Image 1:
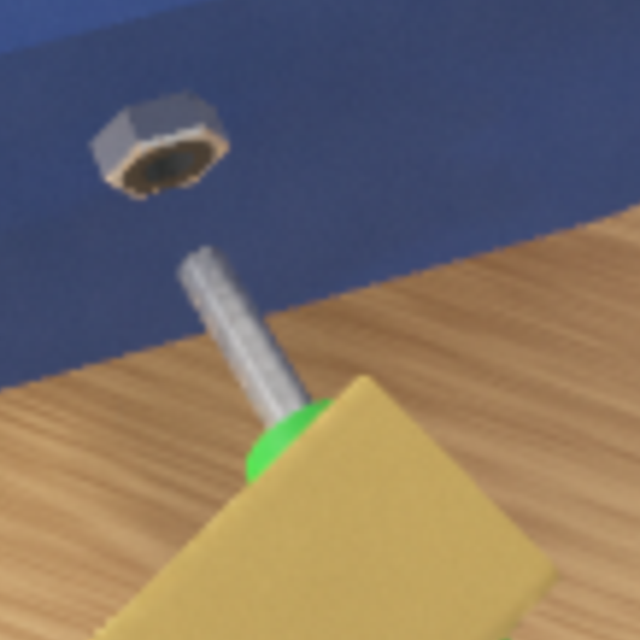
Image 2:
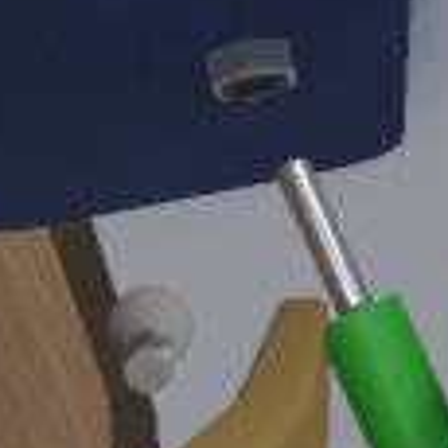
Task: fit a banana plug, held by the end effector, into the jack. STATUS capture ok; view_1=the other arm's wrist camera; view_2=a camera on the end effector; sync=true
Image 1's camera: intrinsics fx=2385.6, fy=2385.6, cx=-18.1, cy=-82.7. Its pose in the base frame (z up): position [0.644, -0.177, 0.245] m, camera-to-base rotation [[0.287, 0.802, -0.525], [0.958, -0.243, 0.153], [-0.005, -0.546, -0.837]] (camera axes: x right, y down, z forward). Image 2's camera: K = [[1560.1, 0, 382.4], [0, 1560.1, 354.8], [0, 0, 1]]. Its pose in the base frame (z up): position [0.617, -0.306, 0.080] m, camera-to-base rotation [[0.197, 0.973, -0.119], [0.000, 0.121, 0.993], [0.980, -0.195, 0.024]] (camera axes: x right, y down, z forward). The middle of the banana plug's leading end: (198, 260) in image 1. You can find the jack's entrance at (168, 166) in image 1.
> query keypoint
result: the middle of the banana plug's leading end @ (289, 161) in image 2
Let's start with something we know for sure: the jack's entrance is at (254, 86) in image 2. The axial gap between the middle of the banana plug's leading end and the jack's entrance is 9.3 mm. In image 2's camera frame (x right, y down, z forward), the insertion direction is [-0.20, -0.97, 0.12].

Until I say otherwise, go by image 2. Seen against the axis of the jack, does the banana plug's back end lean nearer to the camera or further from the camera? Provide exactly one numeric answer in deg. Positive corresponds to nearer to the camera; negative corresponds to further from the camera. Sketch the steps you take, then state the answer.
If it were straight, the banana plug would be seen about 76° from end-on
It's seen about 81° from end-on
Its back end leans 81 - 76 = 5° further from the camera, so its tip points nearer to the camera
=> -5
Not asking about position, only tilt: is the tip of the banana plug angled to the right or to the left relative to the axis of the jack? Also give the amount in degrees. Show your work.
Tip at (289, 161)
30 mm back along its center line: (402, 412)
If it were straight, that would be at (342, 430)
The difference has a component of 63.1 px to the right
At about 9.28 px/mm, that's 63.1 / 9.28 = 6.8 mm
Its back end leans asin(6.8 / 30) = 13° that way, so its tip points to the left
=> left, 13 deg
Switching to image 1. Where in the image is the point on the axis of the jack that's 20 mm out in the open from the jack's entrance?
(256, 395)
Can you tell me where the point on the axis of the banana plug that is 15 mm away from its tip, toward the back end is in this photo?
(288, 412)
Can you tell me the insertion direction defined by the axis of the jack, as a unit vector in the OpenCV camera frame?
[-0.29, -0.80, 0.52]
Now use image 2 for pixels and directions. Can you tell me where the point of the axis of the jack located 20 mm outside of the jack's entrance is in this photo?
(289, 261)
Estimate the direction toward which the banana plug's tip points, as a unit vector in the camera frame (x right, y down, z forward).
[-0.41, -0.91, 0.02]
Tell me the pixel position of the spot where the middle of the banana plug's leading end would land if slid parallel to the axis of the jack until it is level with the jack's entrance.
(273, 80)
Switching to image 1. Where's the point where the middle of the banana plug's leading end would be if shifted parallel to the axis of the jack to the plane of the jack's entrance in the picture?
(159, 156)
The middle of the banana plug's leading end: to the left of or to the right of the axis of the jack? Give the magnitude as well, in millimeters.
left, 0.4 mm
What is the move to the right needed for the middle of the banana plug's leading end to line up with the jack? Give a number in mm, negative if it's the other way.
0.4
